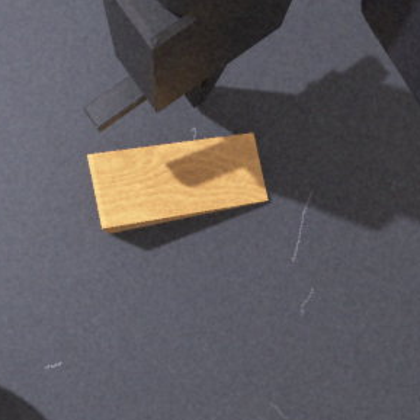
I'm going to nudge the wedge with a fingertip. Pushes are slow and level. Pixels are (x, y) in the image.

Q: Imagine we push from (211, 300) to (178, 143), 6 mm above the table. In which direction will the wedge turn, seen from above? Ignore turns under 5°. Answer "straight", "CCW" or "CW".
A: CCW
